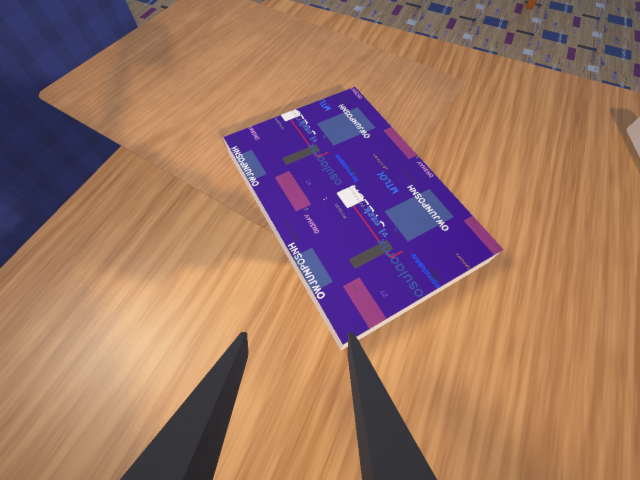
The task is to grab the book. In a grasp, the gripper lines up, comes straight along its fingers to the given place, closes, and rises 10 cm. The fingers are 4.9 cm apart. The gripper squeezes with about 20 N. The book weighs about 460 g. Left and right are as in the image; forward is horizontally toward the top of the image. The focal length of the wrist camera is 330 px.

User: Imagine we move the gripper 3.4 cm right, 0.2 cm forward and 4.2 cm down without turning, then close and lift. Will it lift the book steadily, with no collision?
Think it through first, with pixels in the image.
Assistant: Open fingertips: (317, 352) and (397, 353)
Their height above the table: 2.2 cm
Way in: clear.
Between the pads: nothing. They close 0.5 cm short of it.
Answer: No
